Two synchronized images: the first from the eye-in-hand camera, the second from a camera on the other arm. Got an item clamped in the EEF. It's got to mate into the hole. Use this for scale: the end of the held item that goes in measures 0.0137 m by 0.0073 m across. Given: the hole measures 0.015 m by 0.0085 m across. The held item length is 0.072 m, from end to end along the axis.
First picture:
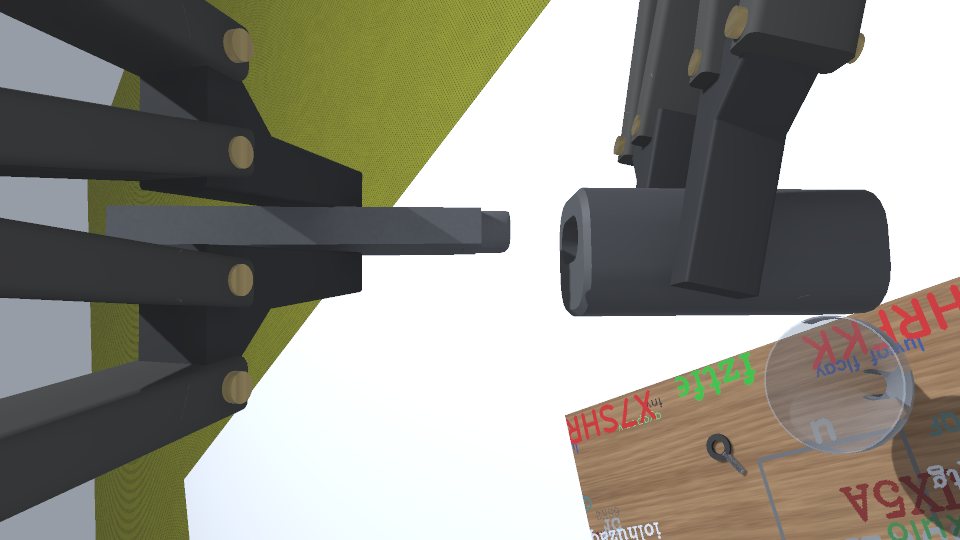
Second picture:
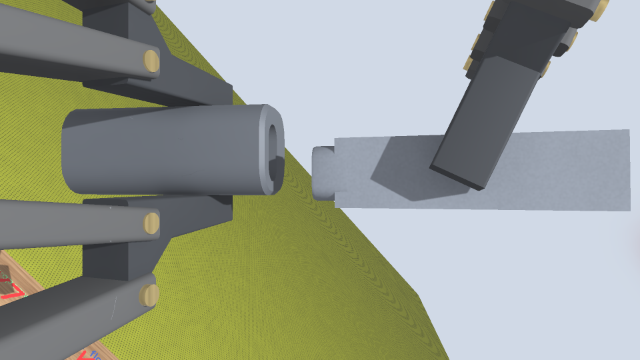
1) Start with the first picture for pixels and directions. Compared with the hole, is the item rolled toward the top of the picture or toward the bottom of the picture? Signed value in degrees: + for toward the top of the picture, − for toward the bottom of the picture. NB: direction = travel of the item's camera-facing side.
-1
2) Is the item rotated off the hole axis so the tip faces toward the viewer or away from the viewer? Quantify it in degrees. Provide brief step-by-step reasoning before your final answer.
If it were straight, the item would be seen about 84° from end-on
It's seen about 83° from end-on
Its tail end leans 84 - 83 = 1° toward the viewer, so its tip points away from the viewer
Final answer: 1° away
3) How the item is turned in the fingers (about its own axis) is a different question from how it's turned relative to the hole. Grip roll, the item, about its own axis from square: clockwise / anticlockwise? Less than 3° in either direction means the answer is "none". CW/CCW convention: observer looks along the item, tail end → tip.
anticlockwise
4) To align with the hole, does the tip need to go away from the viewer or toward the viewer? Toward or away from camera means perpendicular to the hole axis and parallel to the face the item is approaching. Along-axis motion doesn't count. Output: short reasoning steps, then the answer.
The first picture: tip at (506, 232), hole at (569, 240)
The second picture: tip at (314, 173), hole at (272, 152)
Let g be the gap along the axis, d the offset away from the first picture's camera, and s the offset downward in the first picture
s ≈ -1.6 mm
In the first picture it looks 12.3 mm out along the axis: 0.98 g + 0.2 d = 12.3
In the second picture it looks 5.3 mm across the axis (down is positive): 0.98 d + 0.22 s = 5.3
Solving: g = 11.4 mm, d = 5.8 mm
Final answer: toward
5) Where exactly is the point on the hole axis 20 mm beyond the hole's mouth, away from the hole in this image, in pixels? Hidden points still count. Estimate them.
(464, 240)
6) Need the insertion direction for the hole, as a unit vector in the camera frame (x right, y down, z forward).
[1.00, 0.00, 0.07]
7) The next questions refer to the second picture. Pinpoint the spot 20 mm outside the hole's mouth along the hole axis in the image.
(349, 152)
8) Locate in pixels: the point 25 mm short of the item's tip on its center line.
(414, 172)
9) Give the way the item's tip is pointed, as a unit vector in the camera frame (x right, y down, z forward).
[-0.99, 0.01, 0.15]
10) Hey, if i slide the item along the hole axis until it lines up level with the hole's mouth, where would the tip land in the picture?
(270, 173)
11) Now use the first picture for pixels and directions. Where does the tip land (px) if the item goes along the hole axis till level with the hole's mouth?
(563, 232)
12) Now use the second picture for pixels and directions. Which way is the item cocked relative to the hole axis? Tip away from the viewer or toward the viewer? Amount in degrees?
0°
